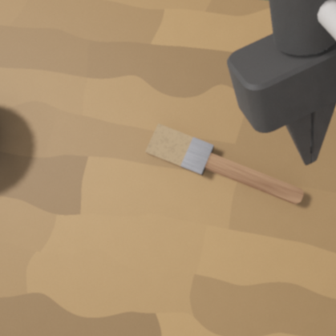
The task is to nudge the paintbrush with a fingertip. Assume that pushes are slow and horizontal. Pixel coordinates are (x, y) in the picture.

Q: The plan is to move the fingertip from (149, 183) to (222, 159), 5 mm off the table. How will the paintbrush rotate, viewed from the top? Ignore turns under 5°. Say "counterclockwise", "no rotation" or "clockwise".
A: clockwise
